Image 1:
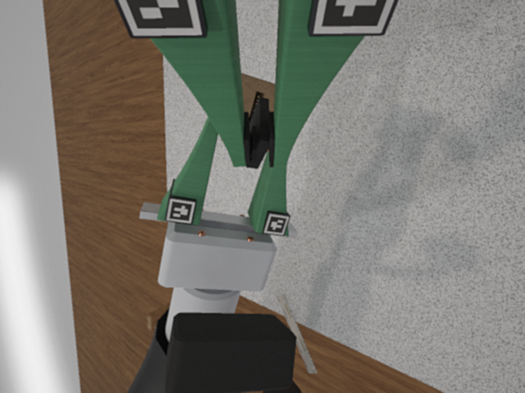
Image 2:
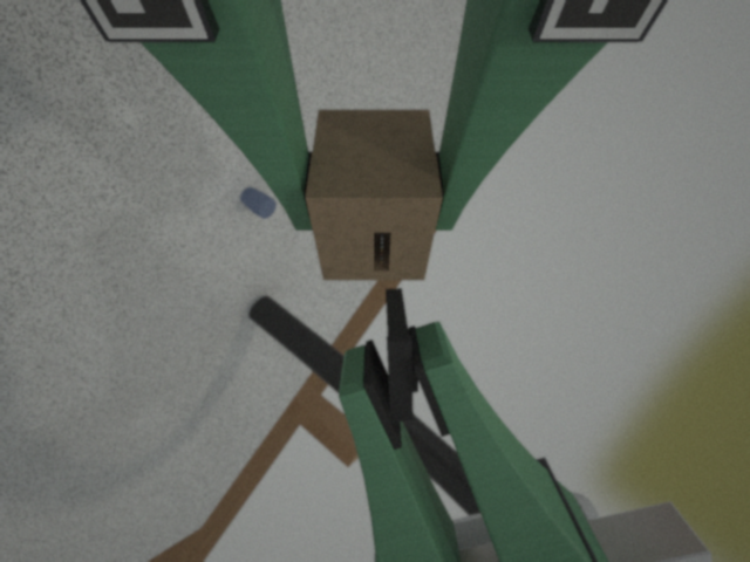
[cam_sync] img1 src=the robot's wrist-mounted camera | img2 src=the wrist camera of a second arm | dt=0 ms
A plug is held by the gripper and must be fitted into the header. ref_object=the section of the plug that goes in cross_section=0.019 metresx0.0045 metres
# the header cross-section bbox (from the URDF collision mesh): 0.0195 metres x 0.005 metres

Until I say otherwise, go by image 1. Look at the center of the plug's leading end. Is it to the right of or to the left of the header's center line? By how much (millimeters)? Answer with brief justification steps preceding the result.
Leading end at [258, 111], header at [255, 109]
Gap along the axis ≈ 21.8 mm
Pushed straight in, it lands at [251, 104]
Its miss has a component of 4.6 px to the left
Scale that way ≈ 1.7 px/mm
Offset = 4.6 / 1.7 = 2.7 mm
Answer: Left, 2.7 mm
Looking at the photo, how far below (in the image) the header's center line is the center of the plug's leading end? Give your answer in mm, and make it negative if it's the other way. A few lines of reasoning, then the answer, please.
Leading end at [258, 111], header at [255, 109]
Gap along the axis ≈ 21.8 mm
Pushed straight in, it lands at [251, 104]
Its miss has a component of 4.9 px toward the top of the picture
Scale that way ≈ 1.79 px/mm
Offset = 4.9 / 1.79 = 2.7 mm
Answer: -2.7
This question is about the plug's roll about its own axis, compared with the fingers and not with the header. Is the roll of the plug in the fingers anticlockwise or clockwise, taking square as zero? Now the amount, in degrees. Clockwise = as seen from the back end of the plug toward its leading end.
Clockwise, 18°
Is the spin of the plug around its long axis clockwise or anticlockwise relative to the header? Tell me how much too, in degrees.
Anticlockwise, 4°
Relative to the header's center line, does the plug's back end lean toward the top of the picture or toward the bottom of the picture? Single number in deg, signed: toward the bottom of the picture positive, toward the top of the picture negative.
33
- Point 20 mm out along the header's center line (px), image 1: [262, 116]
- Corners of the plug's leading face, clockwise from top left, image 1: [259, 96], [268, 98], [257, 125], [249, 124]
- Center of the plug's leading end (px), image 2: [394, 319]
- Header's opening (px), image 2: [381, 252]
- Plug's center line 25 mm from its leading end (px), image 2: [400, 375]
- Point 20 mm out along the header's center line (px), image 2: [382, 310]
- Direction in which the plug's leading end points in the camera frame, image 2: [0.01, -0.38, 0.93]
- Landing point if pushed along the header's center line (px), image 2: [392, 256]
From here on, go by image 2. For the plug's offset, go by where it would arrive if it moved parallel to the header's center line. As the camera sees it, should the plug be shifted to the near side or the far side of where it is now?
the near side
